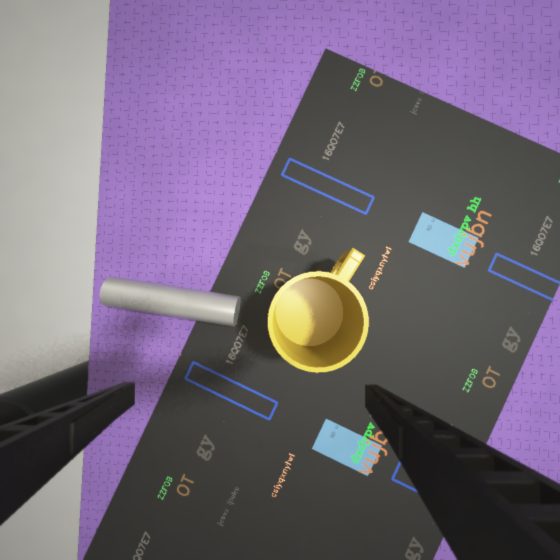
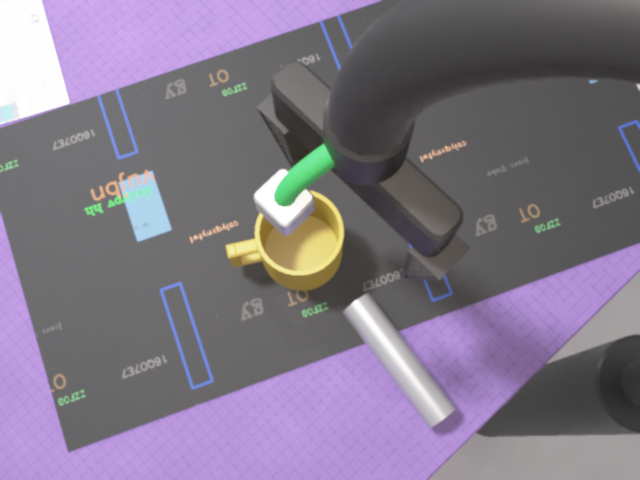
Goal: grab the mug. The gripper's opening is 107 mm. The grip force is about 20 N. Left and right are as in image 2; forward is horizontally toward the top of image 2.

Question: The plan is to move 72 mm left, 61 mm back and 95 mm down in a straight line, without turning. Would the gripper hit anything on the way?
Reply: No.
